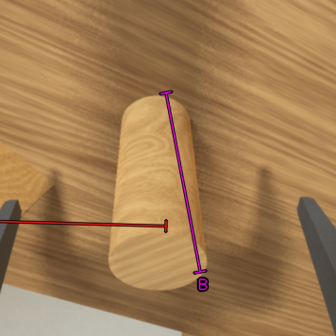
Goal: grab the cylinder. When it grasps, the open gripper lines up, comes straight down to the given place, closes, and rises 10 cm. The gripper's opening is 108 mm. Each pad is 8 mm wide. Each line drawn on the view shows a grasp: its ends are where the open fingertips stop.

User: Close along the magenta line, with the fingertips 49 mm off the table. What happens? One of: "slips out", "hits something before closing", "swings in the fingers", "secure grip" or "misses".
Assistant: secure grip
